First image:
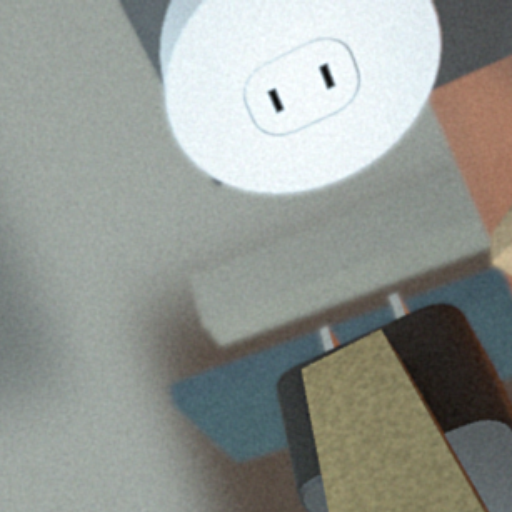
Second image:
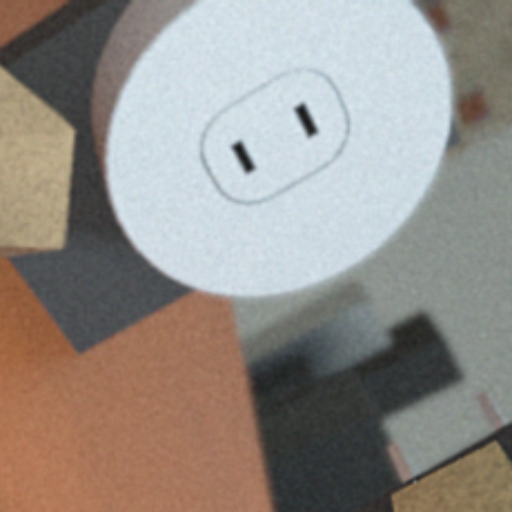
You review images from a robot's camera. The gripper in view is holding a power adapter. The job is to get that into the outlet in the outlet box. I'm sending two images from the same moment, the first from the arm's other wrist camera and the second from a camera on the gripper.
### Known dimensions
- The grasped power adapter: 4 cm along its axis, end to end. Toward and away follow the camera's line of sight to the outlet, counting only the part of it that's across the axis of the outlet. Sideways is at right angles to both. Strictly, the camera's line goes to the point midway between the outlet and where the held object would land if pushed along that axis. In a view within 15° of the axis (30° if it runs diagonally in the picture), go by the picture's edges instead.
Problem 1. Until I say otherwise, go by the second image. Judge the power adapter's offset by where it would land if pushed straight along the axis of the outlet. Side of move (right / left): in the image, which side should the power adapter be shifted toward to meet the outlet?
Left
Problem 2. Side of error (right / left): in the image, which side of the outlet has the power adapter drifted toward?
Right
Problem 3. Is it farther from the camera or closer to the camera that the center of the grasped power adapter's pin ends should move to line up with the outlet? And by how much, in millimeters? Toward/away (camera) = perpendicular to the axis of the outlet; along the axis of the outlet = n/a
closer, 3.2 mm
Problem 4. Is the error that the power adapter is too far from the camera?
Yes
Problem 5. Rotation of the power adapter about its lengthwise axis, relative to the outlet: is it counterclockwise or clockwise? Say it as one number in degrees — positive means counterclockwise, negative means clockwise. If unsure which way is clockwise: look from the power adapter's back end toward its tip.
7
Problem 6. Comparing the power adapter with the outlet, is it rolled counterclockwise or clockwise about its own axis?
counterclockwise
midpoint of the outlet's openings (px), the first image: (301, 88)
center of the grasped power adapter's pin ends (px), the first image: (364, 321)
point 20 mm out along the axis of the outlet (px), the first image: (315, 132)
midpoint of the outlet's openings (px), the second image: (274, 139)
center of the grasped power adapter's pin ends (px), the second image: (444, 430)
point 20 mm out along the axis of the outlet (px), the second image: (300, 189)
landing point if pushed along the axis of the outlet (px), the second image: (291, 147)
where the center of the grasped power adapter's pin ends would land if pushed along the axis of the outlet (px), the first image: (288, 81)
